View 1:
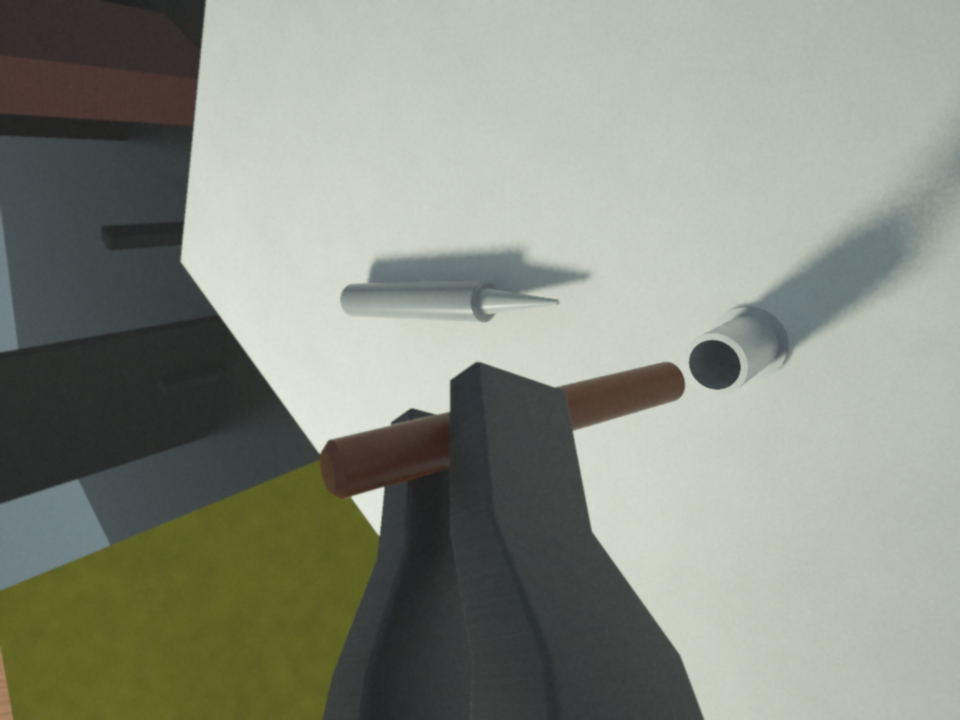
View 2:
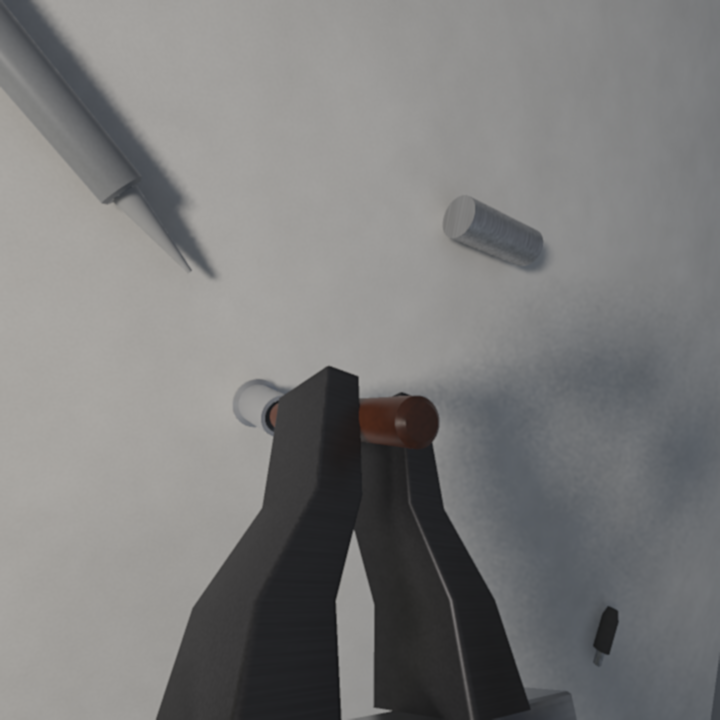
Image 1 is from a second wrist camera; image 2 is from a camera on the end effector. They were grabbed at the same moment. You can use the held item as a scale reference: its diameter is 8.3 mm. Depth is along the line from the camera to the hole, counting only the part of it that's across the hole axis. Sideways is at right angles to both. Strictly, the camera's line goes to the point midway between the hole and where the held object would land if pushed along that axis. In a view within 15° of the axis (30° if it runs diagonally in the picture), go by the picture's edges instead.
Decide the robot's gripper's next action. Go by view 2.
Swing the held item's tail end 7° toward the bottom of the picture and 12° further from the camera, pivoting on its tip. Move the held item 0.5 cm further from the camera. Then push it straight in.
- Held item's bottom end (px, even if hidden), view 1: (671, 380)
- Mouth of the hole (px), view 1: (714, 364)
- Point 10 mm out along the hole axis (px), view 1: (695, 376)
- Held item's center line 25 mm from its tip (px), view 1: (581, 404)
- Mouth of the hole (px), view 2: (281, 416)
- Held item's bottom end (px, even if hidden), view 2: (282, 416)
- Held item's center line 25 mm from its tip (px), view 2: (313, 417)
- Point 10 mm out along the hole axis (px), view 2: (294, 423)
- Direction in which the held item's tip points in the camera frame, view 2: [-0.45, 0.10, 0.89]
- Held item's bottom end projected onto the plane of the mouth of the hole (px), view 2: (269, 408)
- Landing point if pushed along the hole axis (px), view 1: (691, 368)
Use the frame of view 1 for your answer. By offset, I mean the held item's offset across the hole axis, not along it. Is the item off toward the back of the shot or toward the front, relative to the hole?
Toward the back
